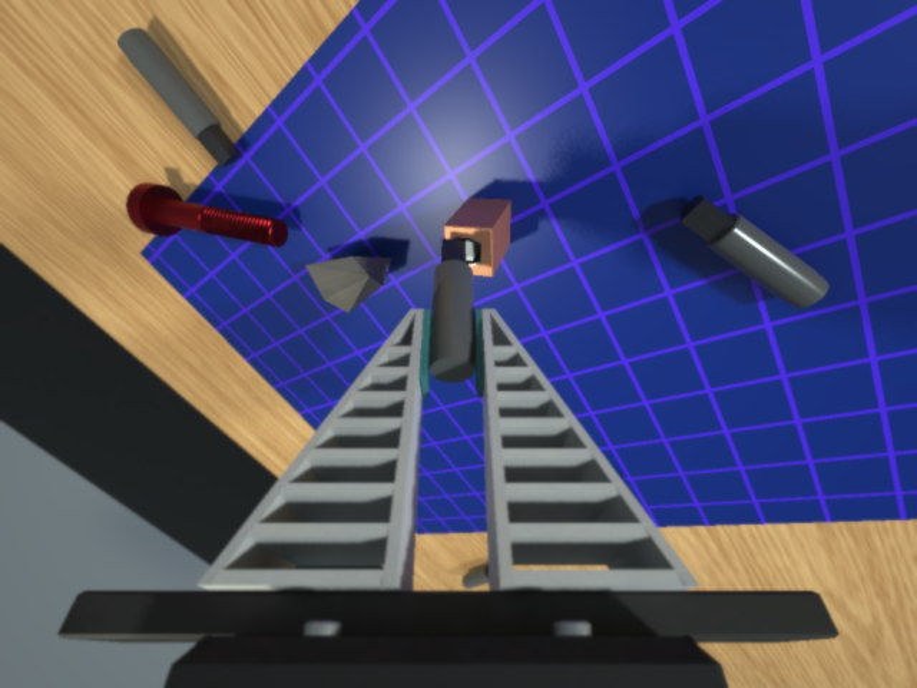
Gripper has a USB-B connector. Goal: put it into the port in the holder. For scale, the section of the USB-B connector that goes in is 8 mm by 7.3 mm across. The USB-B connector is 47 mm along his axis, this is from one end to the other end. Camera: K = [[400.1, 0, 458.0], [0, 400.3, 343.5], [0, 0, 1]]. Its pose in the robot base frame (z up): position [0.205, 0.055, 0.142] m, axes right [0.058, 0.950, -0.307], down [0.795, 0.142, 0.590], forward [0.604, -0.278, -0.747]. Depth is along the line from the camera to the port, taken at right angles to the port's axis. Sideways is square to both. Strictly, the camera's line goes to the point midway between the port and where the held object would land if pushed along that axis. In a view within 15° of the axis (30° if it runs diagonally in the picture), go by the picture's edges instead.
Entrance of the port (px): [468, 252]
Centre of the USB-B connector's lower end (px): [453, 248]
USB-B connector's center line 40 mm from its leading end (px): [452, 346]
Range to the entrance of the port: 13.2 cm
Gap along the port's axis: 2 mm
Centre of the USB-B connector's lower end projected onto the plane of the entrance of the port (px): [455, 246]
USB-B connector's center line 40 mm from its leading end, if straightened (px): [402, 316]
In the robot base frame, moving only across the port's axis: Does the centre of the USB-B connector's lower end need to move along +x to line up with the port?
Yes
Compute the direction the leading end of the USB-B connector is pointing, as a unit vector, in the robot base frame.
[-0.24, -0.29, -0.93]
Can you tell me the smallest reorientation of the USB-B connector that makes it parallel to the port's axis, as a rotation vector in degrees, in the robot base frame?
[17, -14, 0]
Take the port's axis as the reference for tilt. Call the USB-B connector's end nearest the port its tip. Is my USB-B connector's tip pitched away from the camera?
No.
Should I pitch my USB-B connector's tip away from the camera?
Yes.
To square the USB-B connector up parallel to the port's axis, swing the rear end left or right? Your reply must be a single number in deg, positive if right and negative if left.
-22
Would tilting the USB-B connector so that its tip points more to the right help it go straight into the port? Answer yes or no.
yes
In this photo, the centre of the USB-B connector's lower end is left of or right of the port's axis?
Left
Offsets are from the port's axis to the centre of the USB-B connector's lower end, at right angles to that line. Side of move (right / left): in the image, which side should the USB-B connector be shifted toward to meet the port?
Right
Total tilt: 22°
